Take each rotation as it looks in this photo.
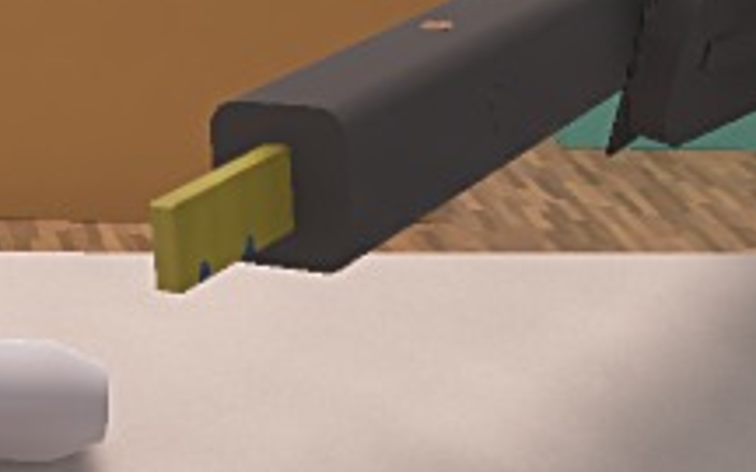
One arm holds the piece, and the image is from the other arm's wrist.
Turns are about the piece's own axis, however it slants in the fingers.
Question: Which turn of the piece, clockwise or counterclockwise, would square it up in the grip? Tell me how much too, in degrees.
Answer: 15° clockwise
